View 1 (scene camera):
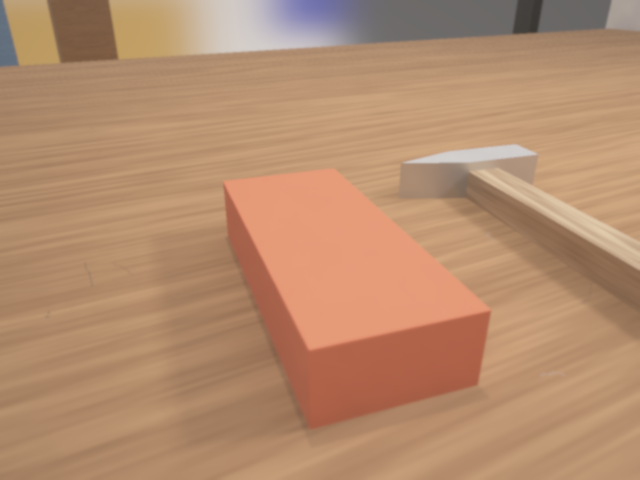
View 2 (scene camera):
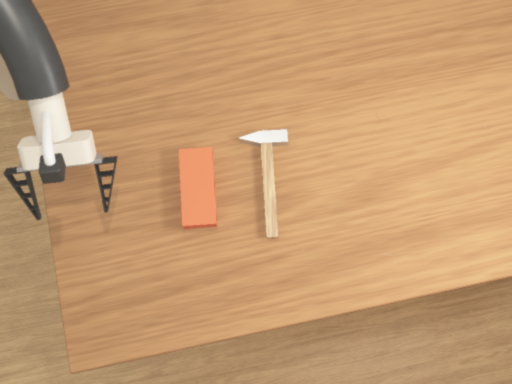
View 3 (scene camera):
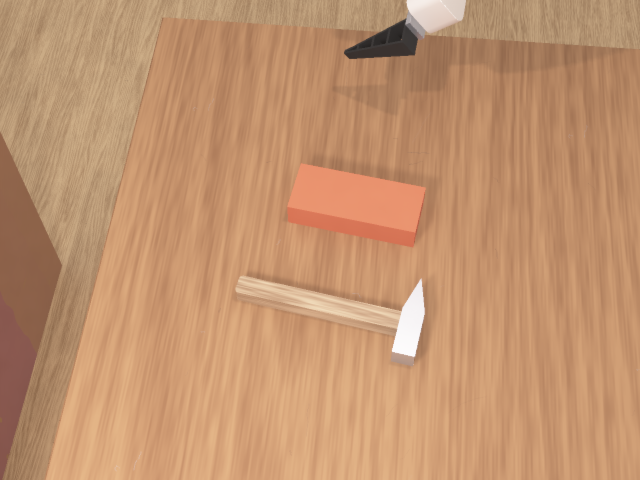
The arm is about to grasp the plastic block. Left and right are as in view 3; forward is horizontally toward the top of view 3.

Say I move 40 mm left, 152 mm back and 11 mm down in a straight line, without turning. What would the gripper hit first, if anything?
Nothing
